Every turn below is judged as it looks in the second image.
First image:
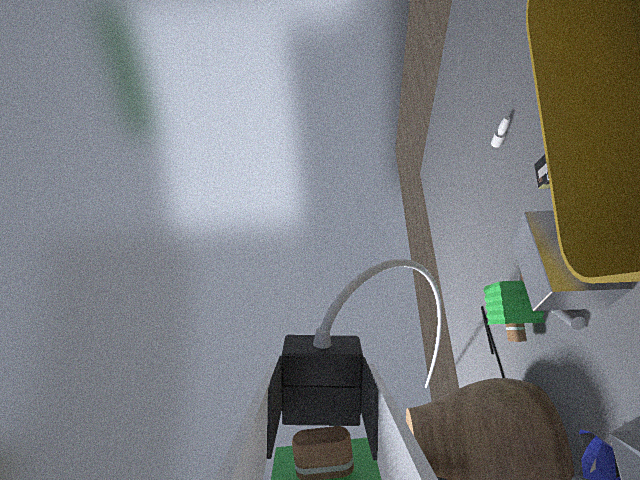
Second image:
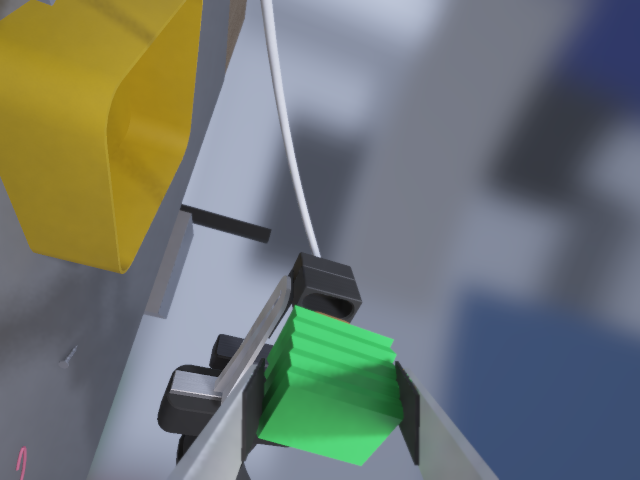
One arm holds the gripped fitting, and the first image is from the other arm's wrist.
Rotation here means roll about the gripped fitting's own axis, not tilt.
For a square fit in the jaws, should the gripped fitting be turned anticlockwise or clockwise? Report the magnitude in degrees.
23° anticlockwise
